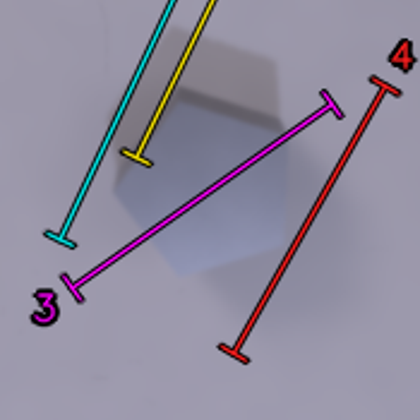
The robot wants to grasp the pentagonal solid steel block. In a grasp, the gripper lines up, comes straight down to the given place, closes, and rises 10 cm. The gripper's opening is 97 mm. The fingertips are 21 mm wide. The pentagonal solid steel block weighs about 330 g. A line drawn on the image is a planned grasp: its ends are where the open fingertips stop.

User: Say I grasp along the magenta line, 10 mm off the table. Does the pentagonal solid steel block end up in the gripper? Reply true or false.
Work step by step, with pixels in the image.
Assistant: Open fingertips: (72, 288) and (332, 104)
Way in: clear.
The fingers overlap it by 14 mm from their tips.
Width at the pads: 49 mm
Once gripped, the pads press on it head-on.
Weight: about 330 g
Center of mass: (207, 181), 3 mm horizontally from the middle of where it's gripped
The pads can hold that.
Answer: true
